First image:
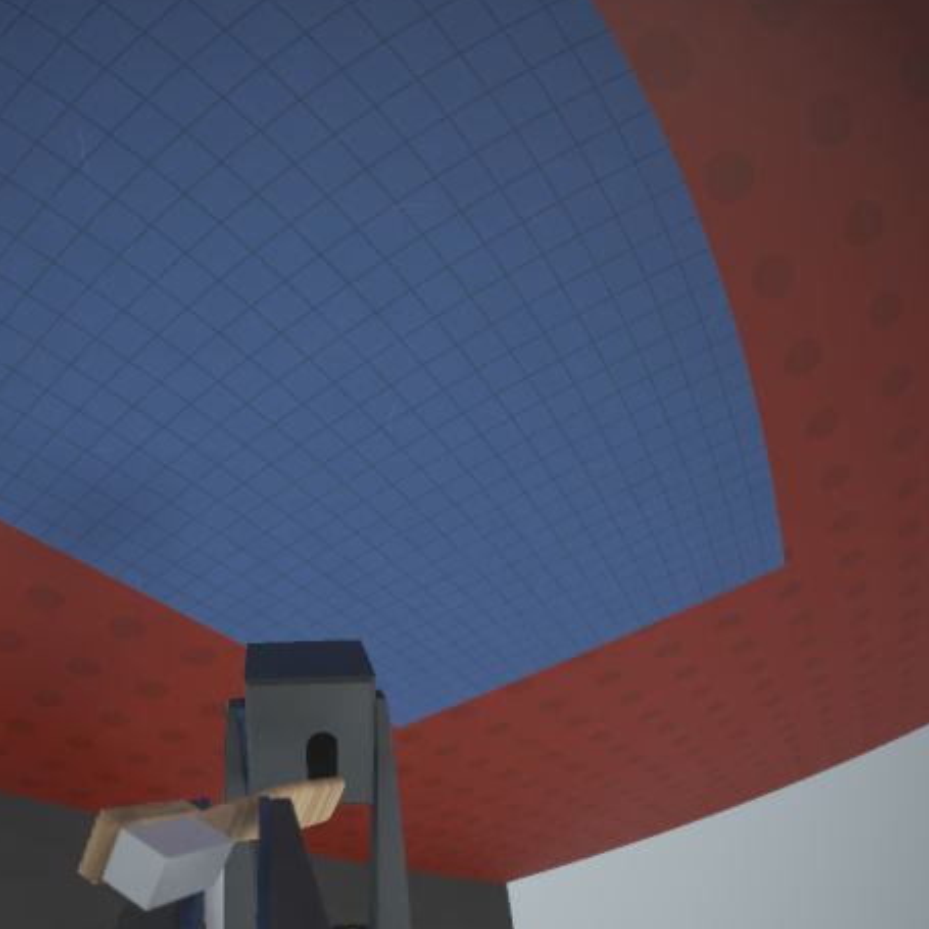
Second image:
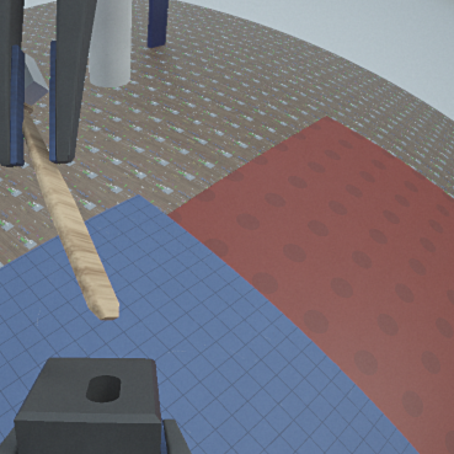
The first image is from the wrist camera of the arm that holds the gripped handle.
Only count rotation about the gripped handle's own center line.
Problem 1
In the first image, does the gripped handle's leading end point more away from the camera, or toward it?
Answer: away
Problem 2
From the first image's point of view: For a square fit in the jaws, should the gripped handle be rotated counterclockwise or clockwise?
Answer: counterclockwise
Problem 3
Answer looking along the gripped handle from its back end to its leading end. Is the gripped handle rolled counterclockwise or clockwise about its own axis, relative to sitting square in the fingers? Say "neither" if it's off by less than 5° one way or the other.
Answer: clockwise
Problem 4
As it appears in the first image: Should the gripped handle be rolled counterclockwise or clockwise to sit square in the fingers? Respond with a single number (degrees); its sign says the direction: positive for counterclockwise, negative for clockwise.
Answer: 28
